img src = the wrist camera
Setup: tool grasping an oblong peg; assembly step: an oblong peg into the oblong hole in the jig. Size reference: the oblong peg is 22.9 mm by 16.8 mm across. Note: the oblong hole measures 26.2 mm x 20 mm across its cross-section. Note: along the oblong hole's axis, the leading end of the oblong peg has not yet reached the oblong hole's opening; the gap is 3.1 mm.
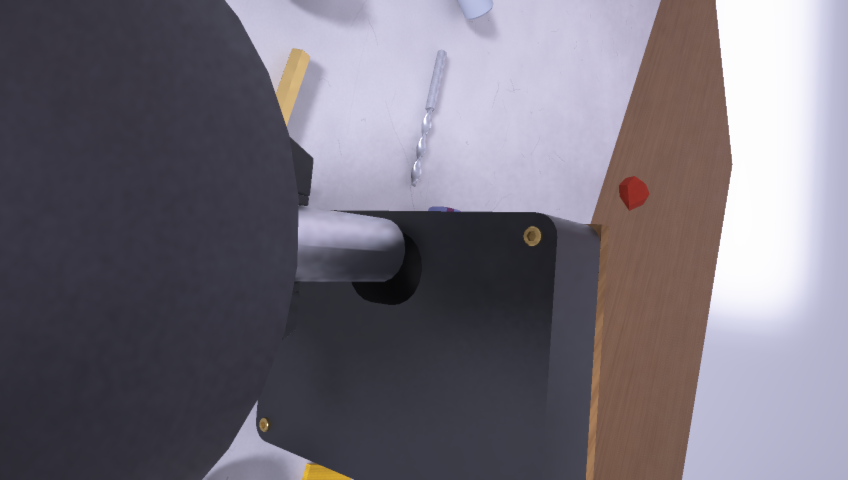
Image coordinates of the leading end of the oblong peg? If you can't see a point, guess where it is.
(374, 249)
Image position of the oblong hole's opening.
(383, 266)
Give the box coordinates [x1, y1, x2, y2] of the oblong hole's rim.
[349, 230, 421, 304]
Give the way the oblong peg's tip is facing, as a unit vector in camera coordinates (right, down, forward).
[0.59, 0.07, 0.80]
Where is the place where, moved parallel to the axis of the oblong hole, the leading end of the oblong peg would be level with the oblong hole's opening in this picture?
(381, 249)
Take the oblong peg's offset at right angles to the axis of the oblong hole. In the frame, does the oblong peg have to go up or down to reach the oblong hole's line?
It has to go down in the frame.
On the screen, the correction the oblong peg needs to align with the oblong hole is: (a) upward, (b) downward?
(b) downward
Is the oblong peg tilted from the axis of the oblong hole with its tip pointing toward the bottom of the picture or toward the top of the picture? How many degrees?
0 degrees
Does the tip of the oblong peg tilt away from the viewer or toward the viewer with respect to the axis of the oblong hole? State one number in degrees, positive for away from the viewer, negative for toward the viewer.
0
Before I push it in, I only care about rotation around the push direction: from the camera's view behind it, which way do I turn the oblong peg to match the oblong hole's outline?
Counterclockwise
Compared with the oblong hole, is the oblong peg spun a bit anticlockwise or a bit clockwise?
clockwise
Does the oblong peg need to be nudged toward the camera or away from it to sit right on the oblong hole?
Toward it
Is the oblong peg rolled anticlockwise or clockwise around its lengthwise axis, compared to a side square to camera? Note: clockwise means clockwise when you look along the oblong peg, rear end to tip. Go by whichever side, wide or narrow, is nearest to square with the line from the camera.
clockwise
